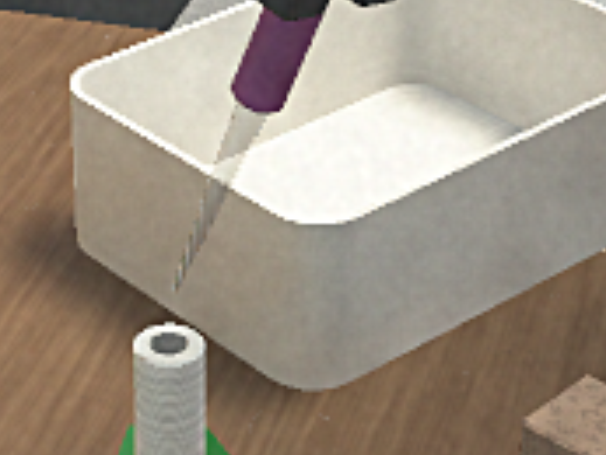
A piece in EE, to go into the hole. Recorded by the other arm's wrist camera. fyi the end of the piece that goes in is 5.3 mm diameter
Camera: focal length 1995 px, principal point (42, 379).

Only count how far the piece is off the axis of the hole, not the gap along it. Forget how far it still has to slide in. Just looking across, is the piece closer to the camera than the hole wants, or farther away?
closer
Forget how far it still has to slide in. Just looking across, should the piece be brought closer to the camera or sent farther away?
farther away
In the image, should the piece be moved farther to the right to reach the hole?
No
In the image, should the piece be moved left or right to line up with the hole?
Left
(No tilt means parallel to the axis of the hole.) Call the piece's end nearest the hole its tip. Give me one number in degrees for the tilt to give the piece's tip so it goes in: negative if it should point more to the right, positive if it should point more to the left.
-20.2°
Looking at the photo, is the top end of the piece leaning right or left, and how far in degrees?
Right, 20.2°
